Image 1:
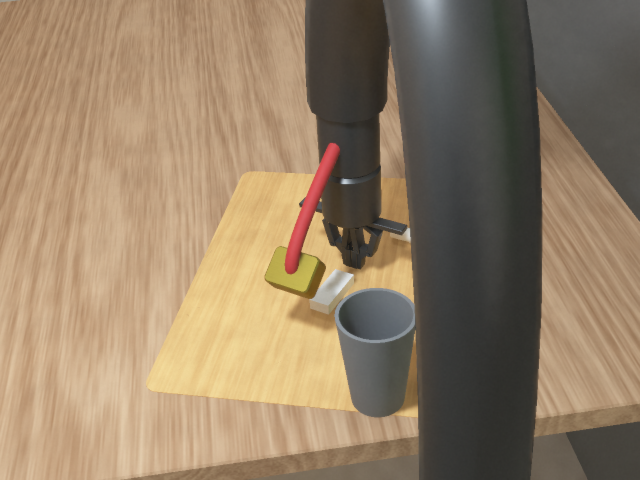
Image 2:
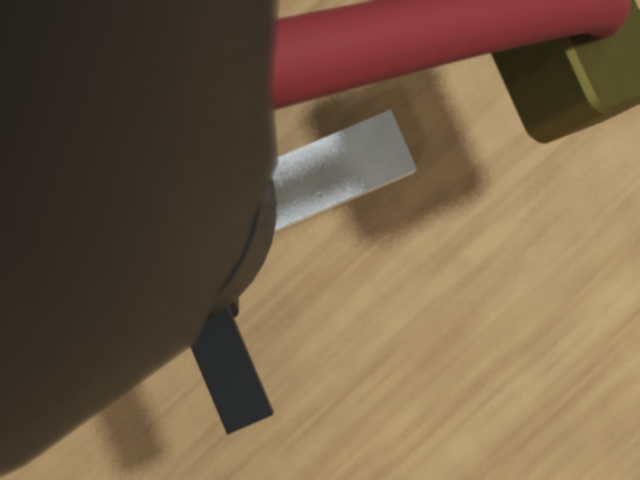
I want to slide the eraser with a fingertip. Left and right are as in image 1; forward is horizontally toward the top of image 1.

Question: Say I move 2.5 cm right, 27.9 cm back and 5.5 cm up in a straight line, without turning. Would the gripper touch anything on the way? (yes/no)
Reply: yes
